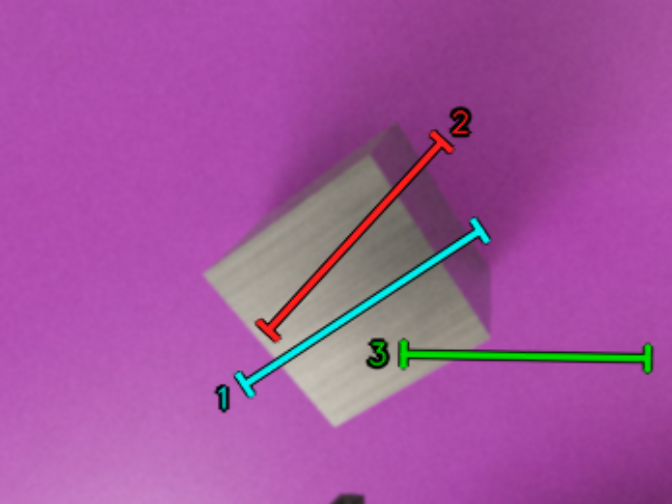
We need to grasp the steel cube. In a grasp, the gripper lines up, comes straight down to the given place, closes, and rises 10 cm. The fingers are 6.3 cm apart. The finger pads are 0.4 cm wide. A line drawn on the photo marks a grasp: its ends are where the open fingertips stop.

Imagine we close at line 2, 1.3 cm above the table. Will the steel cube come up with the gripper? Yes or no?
Yes
